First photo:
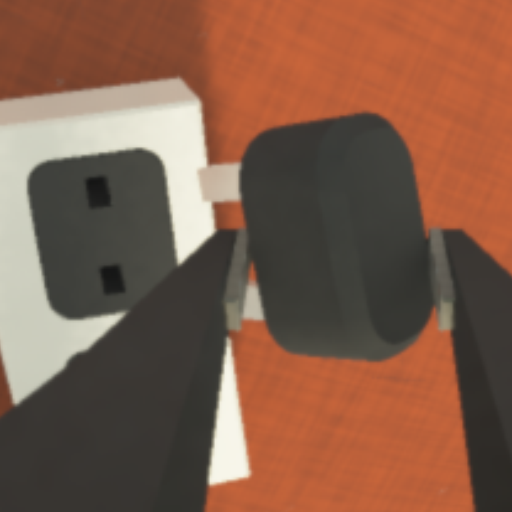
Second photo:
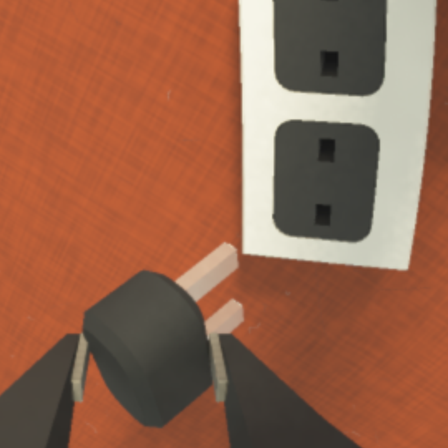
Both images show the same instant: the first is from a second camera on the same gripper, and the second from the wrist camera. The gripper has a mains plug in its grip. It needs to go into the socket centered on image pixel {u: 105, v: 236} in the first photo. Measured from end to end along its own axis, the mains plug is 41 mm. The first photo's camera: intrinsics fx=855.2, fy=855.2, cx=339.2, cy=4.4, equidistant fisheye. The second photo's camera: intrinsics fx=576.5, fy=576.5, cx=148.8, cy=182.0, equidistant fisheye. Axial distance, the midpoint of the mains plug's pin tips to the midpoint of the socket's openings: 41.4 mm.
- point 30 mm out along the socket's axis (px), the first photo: [119, 288]
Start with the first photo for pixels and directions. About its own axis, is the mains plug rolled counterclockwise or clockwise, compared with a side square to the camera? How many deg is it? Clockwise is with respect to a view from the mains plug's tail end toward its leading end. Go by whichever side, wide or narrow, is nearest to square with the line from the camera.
counterclockwise, 12°
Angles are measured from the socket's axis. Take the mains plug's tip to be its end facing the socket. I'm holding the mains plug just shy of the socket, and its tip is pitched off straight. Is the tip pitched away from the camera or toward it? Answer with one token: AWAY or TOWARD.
AWAY
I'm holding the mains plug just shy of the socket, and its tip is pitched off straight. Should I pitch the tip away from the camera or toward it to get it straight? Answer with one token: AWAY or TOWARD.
TOWARD
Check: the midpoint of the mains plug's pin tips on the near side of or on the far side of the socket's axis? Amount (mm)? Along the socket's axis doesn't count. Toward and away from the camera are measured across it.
near side, 7 mm
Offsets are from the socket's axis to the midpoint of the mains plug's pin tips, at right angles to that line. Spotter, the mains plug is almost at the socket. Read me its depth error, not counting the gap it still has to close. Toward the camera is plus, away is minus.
+7 mm
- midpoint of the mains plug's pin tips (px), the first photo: [216, 241]
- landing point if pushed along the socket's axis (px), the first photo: [179, 179]
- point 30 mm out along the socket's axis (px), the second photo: [315, 231]
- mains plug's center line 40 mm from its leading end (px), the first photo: [387, 236]
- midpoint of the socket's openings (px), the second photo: [324, 183]
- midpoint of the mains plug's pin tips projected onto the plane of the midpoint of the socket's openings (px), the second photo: [264, 210]
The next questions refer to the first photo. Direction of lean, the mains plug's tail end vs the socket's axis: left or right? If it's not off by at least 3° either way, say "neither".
right
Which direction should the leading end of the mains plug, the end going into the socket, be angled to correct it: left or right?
right
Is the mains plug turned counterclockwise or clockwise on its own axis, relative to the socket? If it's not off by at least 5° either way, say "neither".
neither
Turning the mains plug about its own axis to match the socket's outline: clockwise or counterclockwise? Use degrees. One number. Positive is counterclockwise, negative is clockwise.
3
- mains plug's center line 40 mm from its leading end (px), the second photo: [118, 378]
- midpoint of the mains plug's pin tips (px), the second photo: [236, 282]
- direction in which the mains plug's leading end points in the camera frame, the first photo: [-0.75, 0.21, 0.63]
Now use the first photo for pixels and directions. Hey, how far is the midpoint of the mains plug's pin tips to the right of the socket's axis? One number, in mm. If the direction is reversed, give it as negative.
21
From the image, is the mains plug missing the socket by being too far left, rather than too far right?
No
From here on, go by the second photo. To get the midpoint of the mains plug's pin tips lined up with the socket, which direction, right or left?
right
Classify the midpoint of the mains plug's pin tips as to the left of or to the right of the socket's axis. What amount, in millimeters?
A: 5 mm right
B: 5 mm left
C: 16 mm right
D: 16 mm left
D
